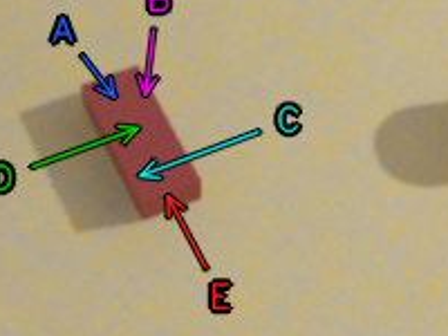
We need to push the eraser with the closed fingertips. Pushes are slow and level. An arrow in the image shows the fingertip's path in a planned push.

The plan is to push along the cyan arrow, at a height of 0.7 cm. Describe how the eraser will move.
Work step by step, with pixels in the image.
The push goes from (258, 131) to (140, 175).
In the image, it goes mostly left.
The center of mass is at (140, 141).
The push's line passes below the center of mass.
Pushing left, below the center of mass, turns it clockwise.
Answer: It slides, and turns clockwise by about 35° (seen from above).
